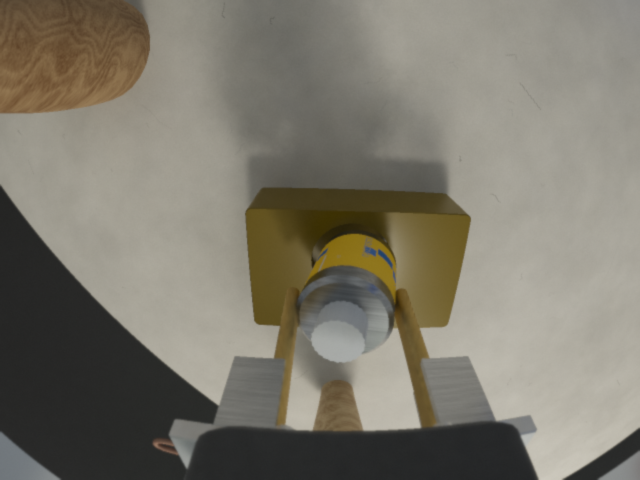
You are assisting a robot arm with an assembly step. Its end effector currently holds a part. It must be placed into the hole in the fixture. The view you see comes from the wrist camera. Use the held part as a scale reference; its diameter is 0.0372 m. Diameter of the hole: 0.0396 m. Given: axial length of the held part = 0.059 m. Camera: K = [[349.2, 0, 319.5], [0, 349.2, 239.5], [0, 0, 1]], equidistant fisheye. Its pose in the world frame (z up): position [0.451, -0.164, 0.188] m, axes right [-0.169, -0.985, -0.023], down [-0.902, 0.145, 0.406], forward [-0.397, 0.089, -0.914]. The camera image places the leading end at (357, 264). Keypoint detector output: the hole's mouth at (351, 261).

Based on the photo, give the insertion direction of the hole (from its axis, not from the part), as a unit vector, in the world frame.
[0.00, 0.00, -1.00]
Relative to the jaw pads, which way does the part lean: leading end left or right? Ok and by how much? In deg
right, 11°
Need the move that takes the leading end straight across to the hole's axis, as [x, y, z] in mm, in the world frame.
[0.2, 2.8, 0.0]
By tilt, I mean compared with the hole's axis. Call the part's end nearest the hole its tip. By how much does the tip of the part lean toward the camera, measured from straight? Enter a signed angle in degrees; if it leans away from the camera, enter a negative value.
-2°
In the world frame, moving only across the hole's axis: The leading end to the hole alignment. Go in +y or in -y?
+y
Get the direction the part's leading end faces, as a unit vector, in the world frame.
[-0.04, -0.18, -0.98]
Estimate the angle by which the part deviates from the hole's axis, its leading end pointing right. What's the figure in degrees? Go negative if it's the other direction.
10
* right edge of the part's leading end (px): (392, 262)
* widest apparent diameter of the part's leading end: 69 px
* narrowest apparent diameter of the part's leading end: 61 px
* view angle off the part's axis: 28°
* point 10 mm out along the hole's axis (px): (352, 271)
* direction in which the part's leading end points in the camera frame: [0.21, -0.39, 0.90]
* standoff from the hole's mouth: 4.2 mm
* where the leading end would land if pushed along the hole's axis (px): (357, 260)
